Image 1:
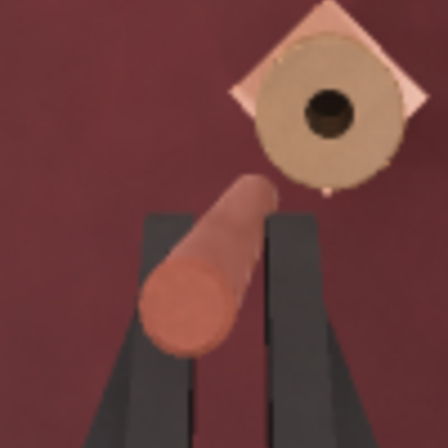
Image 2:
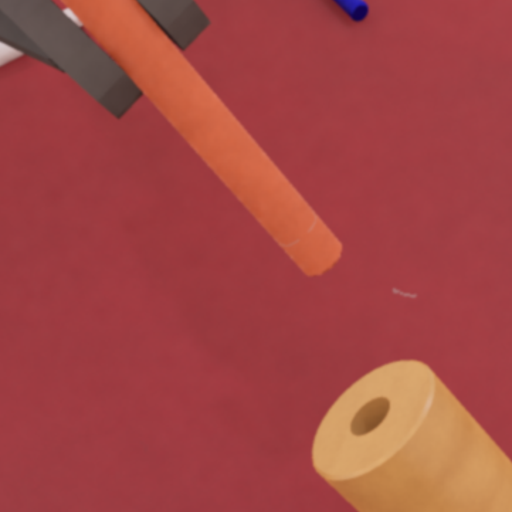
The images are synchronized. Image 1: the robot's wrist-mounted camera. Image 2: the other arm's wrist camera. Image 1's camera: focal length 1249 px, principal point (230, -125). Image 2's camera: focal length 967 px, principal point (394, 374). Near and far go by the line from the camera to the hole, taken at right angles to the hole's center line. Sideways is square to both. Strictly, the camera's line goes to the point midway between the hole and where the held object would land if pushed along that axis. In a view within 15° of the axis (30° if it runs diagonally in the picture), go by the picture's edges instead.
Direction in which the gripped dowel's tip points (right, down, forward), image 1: [0.08, 0.16, 0.98]
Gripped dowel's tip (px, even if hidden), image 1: (253, 199)
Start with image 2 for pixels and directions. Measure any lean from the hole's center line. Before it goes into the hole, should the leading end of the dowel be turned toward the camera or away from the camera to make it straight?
toward
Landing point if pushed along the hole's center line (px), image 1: (260, 179)
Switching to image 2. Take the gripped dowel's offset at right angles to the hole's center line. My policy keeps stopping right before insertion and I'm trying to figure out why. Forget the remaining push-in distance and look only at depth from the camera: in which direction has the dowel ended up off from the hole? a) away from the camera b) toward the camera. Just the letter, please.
a
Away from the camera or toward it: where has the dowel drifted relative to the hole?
Away from it
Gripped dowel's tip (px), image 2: (325, 261)
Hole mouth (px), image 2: (369, 416)
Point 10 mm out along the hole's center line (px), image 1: (330, 122)
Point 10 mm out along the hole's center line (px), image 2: (316, 360)
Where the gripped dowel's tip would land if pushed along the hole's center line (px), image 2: (400, 345)
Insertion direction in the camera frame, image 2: [0.58, 0.64, 0.49]
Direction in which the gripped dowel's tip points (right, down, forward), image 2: [0.56, 0.62, 0.55]
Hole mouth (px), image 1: (329, 113)
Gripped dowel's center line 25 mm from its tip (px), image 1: (236, 226)
